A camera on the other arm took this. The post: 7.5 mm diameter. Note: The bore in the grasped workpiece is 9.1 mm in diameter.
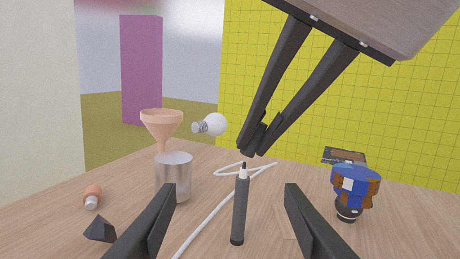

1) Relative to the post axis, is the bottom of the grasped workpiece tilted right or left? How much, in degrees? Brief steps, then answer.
Bottom at (246,154)
20 mm back along its center line: (256,132)
If it were straight, that would be at (248,131)
The difference has a component of 7.5 px right
At about 1.23 px/mm, that's 7.5 / 1.23 = 6.1 mm
Its upper end leans asin(6.1 / 20) = 18° that way, so its bottom points left
Final answer: Left, 18°
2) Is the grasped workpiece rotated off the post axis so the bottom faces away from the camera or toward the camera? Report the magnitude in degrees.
Toward, 4°
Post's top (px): (244,162)
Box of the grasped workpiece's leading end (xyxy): [239, 150, 253, 158]
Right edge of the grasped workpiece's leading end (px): (253,157)
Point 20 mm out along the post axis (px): (246,139)
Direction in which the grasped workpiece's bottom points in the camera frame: [-0.38, 0.90, 0.20]
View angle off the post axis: 68°
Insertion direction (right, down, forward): [-0.08, 0.97, 0.25]
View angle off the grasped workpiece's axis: 75°
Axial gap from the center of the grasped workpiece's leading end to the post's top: 8.1 mm
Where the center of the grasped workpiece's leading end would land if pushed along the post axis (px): (245,163)
